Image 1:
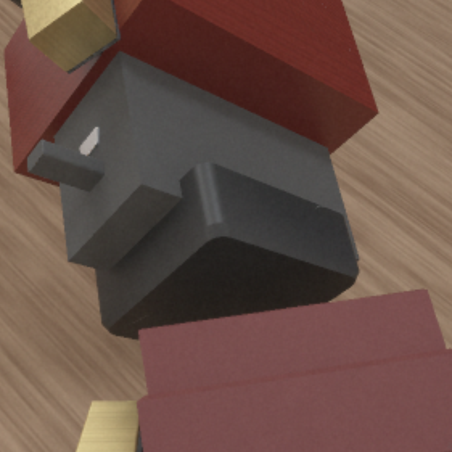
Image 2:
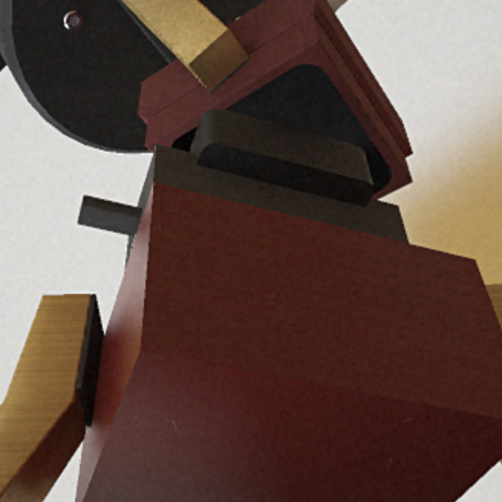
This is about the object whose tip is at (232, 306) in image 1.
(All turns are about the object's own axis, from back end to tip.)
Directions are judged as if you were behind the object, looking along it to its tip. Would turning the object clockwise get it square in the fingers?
No
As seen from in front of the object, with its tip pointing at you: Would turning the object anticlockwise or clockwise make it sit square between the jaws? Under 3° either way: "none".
Clockwise
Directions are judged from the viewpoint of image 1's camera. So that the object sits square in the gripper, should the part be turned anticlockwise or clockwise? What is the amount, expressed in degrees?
19° clockwise
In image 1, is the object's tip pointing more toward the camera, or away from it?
Toward
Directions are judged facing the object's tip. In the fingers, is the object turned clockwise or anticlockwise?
Anticlockwise
